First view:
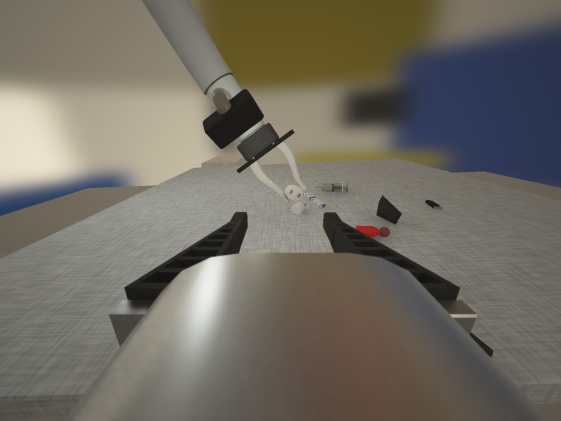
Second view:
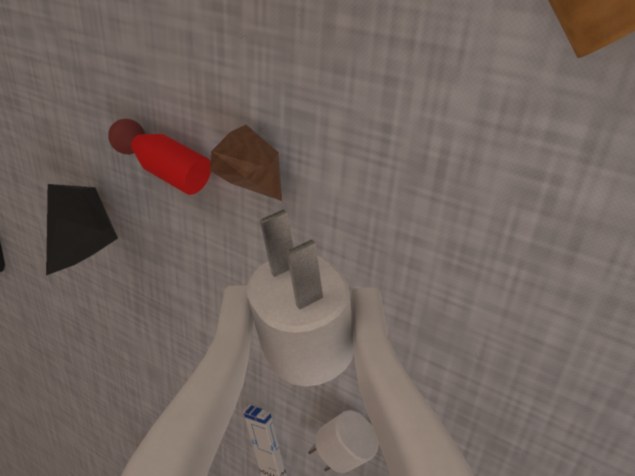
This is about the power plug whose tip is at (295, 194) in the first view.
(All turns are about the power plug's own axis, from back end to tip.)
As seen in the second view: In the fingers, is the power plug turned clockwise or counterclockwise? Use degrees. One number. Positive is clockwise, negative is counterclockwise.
-30
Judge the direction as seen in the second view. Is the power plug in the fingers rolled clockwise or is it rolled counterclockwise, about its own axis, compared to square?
Counterclockwise
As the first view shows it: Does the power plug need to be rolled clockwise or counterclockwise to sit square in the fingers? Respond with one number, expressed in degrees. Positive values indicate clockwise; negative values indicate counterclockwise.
30
